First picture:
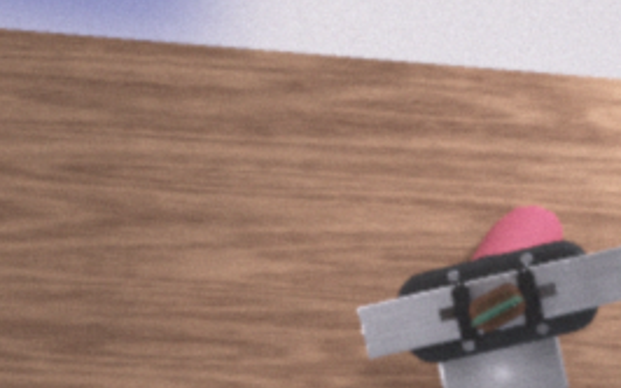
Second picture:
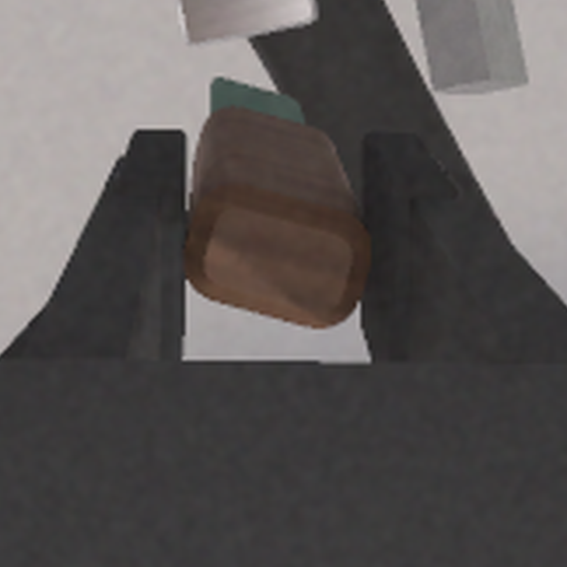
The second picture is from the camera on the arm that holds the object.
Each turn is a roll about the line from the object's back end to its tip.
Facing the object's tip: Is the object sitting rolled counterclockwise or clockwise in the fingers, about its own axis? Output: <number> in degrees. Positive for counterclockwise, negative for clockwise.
15
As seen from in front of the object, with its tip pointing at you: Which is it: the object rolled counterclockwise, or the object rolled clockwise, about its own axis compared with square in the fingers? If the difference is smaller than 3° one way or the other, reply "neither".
Counterclockwise
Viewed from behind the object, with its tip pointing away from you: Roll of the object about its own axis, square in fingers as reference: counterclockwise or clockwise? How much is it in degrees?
15° clockwise
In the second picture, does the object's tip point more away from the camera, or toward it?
Away
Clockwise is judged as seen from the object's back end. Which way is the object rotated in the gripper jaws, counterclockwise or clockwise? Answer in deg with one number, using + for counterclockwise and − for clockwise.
-15
